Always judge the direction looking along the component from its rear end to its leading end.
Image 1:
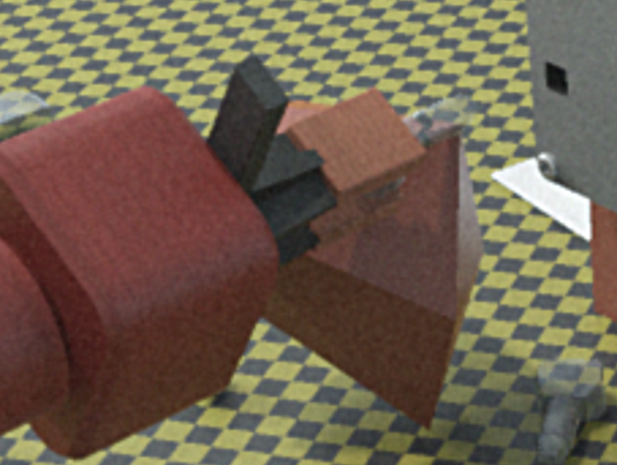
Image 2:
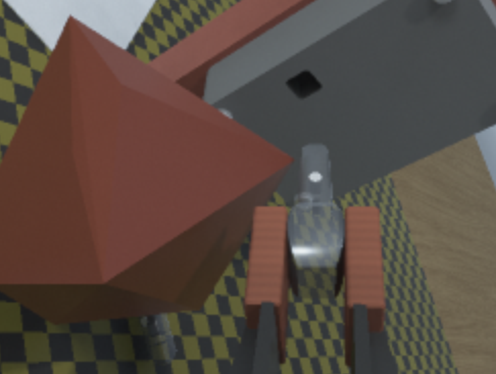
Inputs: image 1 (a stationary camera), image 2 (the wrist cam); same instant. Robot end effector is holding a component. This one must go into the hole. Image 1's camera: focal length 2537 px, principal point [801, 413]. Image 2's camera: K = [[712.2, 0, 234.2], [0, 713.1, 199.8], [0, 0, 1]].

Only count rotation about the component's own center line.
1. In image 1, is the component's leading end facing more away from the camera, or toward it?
away
